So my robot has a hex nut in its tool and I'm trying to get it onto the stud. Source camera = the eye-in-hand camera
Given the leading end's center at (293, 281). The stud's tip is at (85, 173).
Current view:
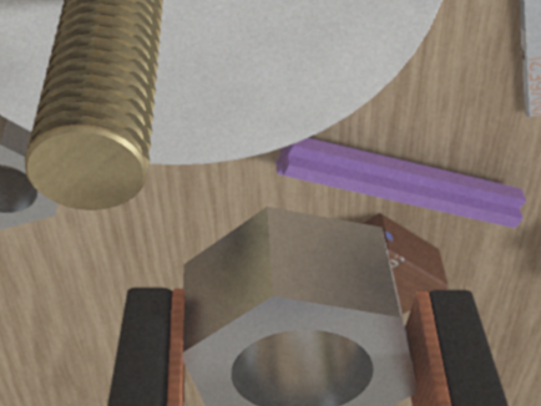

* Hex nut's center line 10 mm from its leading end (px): (299, 347)
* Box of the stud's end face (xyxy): [27, 132, 143, 210]
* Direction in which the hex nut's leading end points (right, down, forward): [0.00, -0.58, 0.82]
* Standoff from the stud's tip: 5.6 mm
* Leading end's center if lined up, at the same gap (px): (79, 208)
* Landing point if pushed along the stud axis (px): (290, 246)
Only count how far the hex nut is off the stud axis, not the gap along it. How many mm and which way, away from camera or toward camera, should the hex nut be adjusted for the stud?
13.6 mm toward the camera.
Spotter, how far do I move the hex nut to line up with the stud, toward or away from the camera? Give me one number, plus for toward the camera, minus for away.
+13.6 mm
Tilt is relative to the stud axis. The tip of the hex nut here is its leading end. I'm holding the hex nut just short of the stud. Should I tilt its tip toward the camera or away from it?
Toward the camera.
